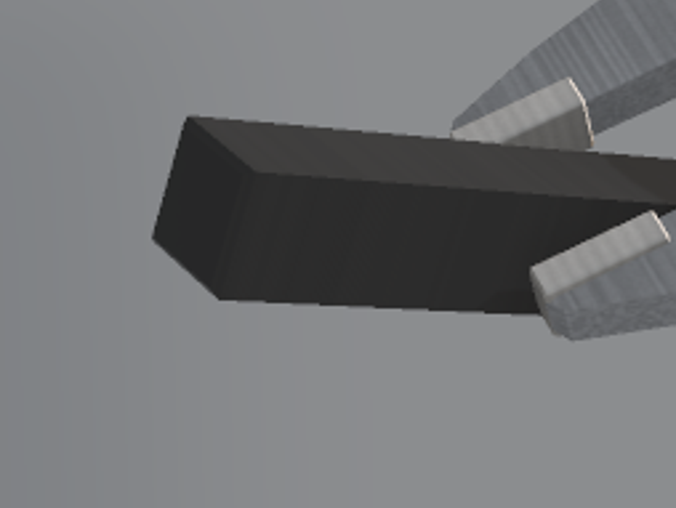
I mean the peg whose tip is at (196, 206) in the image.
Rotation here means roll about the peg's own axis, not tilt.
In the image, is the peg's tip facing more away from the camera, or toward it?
Toward
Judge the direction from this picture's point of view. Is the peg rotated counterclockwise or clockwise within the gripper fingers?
Counterclockwise
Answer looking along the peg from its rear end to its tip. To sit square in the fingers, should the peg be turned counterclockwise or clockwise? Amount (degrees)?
19° counterclockwise
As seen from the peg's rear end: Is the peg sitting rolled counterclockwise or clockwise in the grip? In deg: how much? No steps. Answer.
19° clockwise
